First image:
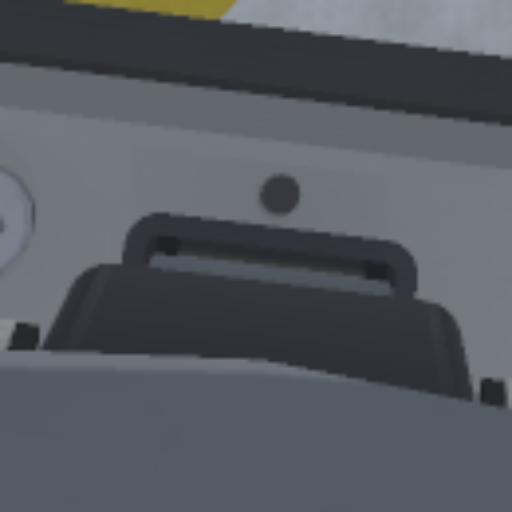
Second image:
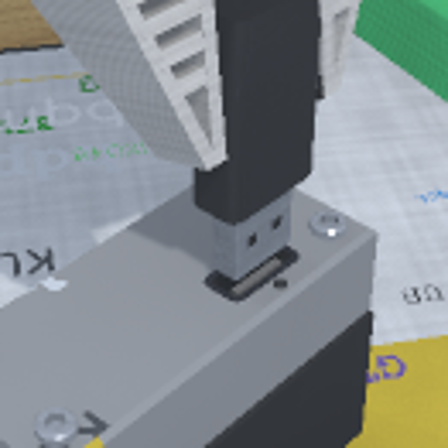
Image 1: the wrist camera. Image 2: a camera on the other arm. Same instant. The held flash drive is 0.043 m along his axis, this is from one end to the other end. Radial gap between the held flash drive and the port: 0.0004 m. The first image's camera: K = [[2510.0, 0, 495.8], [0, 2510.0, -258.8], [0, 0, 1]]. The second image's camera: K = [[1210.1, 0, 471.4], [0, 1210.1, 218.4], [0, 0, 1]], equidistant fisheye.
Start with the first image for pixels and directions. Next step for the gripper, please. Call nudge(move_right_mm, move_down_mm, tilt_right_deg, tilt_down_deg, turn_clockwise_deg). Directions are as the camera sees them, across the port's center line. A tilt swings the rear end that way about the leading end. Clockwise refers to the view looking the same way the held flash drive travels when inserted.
nudge(-0.1, 0.0, 0, 0, 0)
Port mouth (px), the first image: (266, 300)
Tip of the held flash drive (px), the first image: (266, 311)
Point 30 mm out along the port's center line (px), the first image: (243, 470)
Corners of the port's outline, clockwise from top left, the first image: (147, 233), (397, 263), (384, 366), (134, 336)
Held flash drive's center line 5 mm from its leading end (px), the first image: (263, 335)
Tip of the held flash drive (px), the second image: (252, 255)
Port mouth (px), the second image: (252, 268)
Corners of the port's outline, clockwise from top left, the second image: (209, 281), (267, 240), (294, 255), (236, 298)
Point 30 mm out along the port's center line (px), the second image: (256, 94)
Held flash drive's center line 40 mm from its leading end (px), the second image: (259, 11)
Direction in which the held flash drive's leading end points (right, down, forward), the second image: [-0.13, 0.79, 0.60]
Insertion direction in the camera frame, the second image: [-0.13, 0.79, 0.60]
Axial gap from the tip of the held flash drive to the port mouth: 2.5 mm
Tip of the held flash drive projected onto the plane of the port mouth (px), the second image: (252, 268)
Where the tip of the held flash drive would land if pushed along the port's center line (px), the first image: (267, 300)
